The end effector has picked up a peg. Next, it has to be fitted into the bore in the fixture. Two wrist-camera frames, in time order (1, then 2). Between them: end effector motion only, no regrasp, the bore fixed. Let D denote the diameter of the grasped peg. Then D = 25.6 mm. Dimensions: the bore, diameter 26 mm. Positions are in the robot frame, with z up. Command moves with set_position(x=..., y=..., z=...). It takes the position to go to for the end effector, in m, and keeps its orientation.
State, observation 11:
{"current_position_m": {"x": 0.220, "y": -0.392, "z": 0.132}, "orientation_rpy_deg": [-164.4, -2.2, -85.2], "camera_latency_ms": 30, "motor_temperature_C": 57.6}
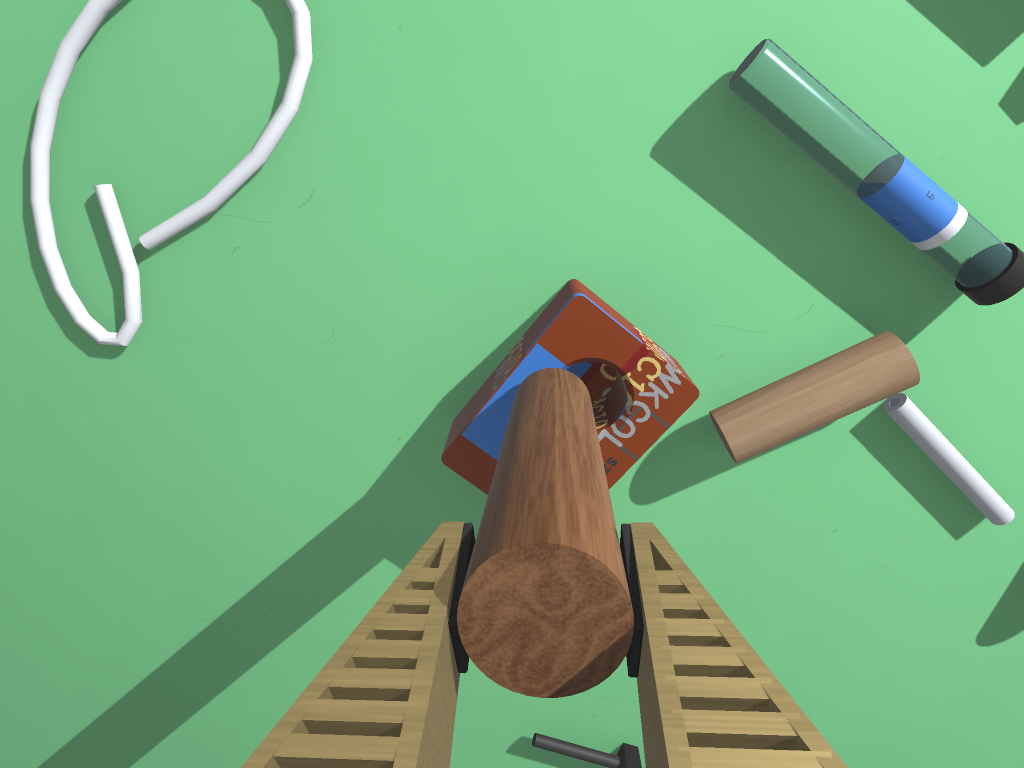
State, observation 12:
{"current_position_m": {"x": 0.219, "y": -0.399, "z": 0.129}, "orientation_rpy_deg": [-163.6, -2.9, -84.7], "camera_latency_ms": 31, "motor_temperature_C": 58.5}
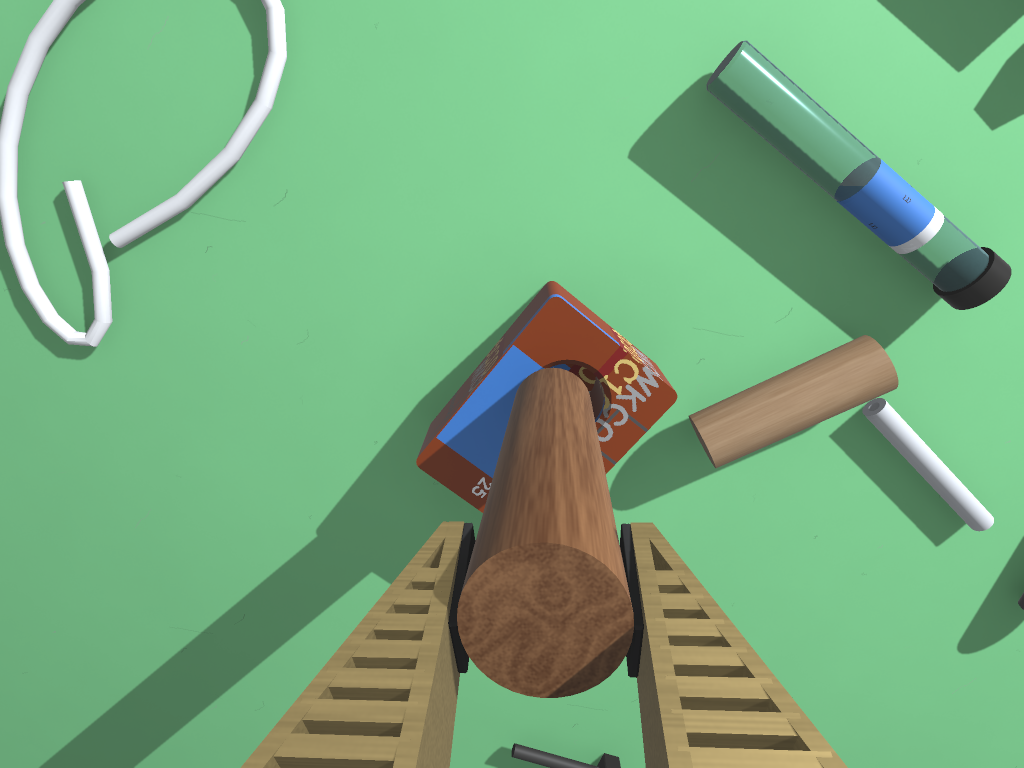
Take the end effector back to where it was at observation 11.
set_position(x=0.220, y=-0.392, z=0.132)
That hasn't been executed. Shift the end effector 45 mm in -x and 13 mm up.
set_position(x=0.174, y=-0.399, z=0.142)
